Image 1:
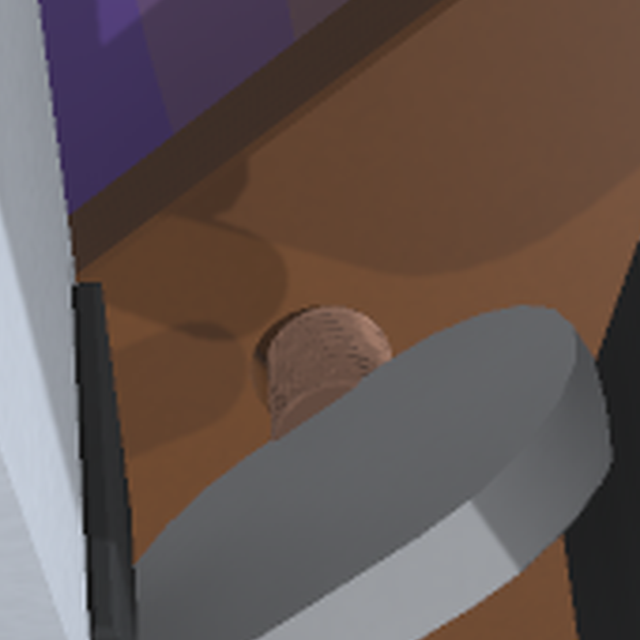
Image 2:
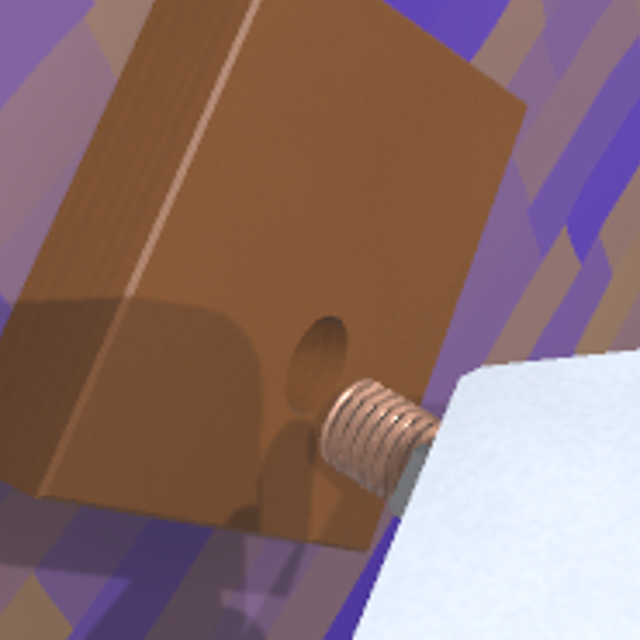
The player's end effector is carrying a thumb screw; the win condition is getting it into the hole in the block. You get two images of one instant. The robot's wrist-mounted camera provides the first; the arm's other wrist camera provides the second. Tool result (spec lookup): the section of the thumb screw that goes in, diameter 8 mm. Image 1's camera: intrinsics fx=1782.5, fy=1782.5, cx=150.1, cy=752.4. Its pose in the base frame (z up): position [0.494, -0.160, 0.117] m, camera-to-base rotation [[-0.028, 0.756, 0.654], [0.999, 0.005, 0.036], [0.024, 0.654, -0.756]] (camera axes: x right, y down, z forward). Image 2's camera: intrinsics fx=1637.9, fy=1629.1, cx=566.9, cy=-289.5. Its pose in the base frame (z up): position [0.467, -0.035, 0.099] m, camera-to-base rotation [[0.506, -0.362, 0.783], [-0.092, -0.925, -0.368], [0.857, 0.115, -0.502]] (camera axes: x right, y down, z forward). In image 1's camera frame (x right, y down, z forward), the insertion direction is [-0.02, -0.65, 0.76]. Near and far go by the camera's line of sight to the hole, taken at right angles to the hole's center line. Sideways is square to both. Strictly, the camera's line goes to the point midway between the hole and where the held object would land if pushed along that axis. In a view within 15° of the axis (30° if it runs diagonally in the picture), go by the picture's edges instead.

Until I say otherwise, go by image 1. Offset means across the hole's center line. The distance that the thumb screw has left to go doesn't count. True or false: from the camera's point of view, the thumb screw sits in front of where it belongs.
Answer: True
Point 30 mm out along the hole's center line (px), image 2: (598, 478)
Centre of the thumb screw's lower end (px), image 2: (349, 420)
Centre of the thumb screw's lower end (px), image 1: (329, 364)
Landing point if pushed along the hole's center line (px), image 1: (319, 313)
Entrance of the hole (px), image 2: (317, 364)
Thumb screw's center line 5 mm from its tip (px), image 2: (390, 446)
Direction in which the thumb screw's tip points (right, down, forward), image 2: [-0.80, -0.21, 0.56]
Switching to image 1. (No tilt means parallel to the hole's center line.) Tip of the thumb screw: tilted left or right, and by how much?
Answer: Right by 2°
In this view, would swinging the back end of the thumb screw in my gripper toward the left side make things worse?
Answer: Yes
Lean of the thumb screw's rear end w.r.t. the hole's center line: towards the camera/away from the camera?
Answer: Towards
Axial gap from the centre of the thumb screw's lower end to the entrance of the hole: 6.7 mm
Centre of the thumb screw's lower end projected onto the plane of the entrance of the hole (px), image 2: (290, 395)
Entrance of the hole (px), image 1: (317, 368)
